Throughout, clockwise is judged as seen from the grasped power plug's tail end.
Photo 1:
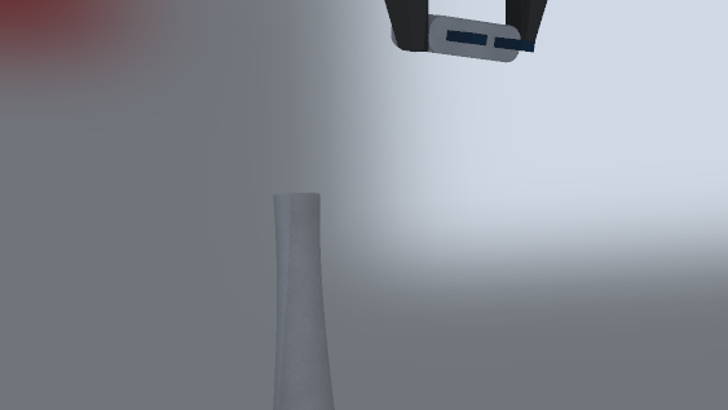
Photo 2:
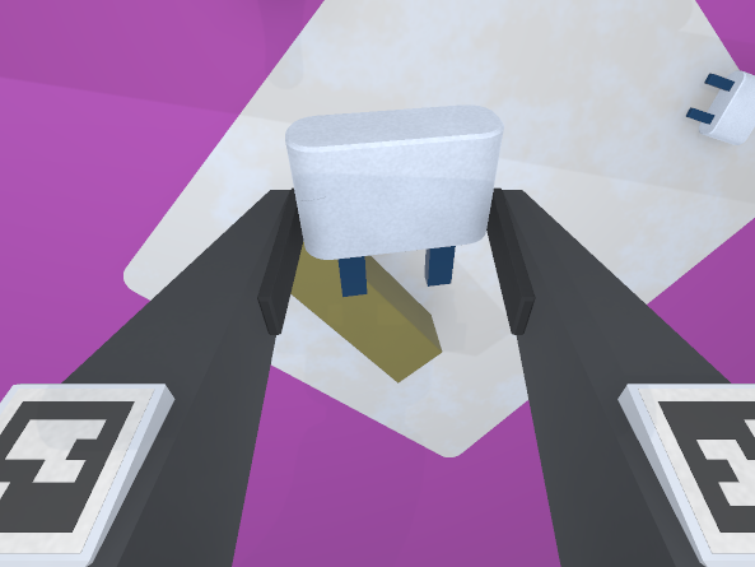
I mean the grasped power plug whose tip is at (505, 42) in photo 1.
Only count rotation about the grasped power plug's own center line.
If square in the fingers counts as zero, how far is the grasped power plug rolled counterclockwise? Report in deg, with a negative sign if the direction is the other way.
9
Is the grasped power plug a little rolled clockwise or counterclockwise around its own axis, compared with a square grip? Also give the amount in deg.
Counterclockwise, 9 degrees
